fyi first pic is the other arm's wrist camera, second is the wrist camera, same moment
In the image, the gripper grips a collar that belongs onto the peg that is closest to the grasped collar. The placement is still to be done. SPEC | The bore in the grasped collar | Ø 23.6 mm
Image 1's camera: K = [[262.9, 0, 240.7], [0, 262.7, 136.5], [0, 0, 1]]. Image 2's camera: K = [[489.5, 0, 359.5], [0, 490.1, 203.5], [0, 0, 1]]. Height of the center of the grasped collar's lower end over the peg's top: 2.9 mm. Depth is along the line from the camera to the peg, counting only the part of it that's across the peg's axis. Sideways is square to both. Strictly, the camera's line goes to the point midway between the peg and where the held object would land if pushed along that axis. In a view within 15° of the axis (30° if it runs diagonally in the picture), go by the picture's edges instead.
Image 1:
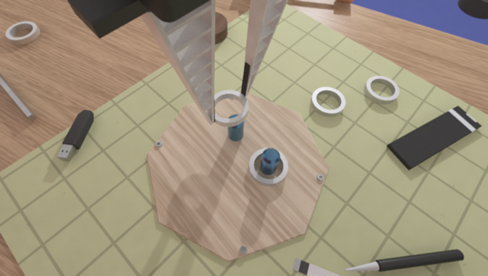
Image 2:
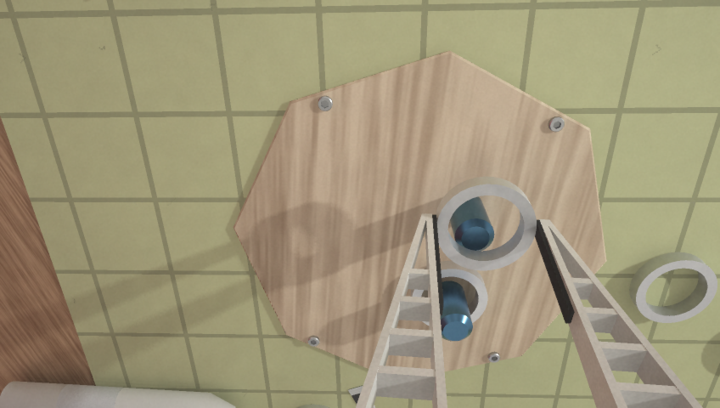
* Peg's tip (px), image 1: [235, 119]
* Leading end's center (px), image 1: [228, 110]
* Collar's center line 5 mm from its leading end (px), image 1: [228, 106]
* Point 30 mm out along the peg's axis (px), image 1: [235, 95]
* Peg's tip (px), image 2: [475, 238]
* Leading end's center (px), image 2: [482, 220]
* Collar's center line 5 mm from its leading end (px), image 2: [485, 227]
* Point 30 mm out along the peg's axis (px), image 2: [493, 292]
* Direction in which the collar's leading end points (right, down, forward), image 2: [0.08, -0.44, 0.90]
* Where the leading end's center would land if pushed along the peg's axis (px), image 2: [481, 215]
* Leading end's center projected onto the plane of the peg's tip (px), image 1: [228, 112]
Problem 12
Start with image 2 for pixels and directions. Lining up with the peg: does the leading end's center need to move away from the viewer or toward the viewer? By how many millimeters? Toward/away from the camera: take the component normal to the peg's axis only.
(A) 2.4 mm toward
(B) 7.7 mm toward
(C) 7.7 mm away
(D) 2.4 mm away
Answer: C
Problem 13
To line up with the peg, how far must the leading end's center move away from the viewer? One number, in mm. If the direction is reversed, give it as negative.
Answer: 7.7
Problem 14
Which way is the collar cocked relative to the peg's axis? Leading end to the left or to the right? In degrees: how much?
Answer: Right, 2°
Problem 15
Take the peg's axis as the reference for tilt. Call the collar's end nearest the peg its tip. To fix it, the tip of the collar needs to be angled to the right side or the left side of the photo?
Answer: It needs to be angled to the left side.
